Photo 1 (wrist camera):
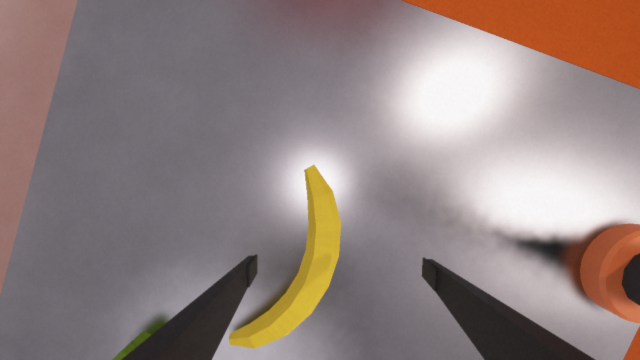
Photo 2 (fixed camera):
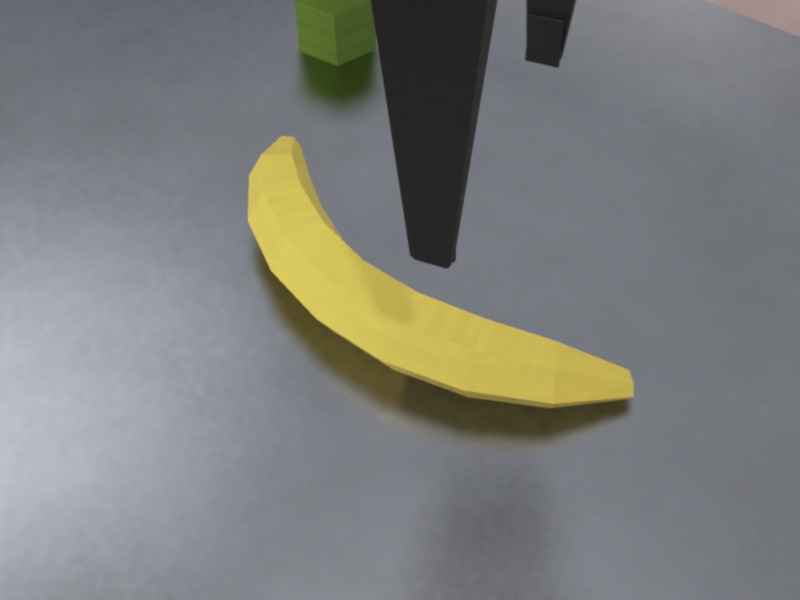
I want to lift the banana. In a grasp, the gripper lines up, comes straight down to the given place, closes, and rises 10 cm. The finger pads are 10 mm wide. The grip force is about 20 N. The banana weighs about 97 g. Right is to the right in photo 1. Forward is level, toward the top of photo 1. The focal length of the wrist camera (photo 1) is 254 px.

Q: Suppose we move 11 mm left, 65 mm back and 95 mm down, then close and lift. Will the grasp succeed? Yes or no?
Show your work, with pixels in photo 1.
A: Open fingertips: (273, 290) and (368, 292)
Their height above the table: 17 mm
Way in: clear.
The fingers overlap it by 10 mm from their tips.
They meet a corner or a slope.
That's too steep for friction to hold.
Answer: No
